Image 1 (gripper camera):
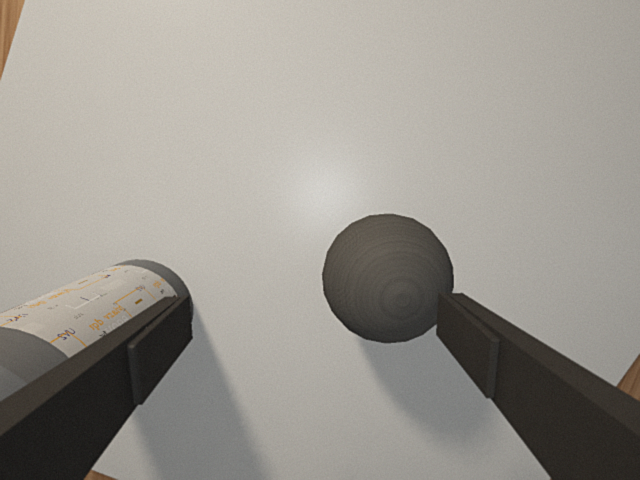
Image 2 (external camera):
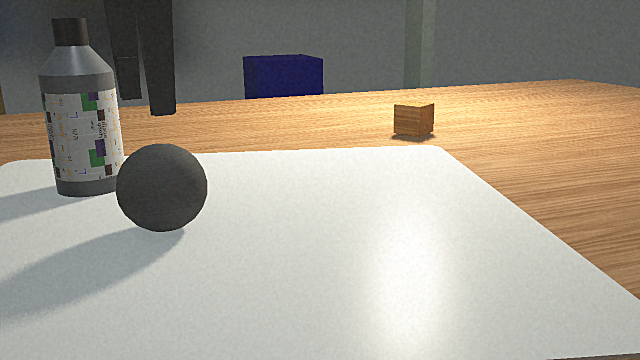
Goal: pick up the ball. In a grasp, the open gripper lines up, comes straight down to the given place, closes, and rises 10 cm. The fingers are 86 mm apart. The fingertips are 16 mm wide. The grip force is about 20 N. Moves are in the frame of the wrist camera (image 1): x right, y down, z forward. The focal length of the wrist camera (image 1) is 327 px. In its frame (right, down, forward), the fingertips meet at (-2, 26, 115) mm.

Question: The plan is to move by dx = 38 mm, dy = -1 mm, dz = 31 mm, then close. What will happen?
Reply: It slips out of the fingers as they lift.

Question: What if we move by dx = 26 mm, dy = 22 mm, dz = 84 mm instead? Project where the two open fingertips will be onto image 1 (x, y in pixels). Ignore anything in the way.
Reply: (288, 321) and (429, 319)

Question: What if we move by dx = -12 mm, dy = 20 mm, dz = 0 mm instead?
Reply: (158, 374) and (403, 370)

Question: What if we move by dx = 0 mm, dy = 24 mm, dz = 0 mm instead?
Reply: (191, 384) and (436, 379)

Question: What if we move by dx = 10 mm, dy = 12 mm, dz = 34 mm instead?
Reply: (243, 324) and (431, 321)

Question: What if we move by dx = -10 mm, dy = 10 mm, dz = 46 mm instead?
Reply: (207, 314) and (382, 311)

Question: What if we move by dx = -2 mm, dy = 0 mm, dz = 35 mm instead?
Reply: (216, 298) and (404, 296)

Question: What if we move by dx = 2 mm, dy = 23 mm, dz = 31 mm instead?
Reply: (222, 353) and (415, 350)
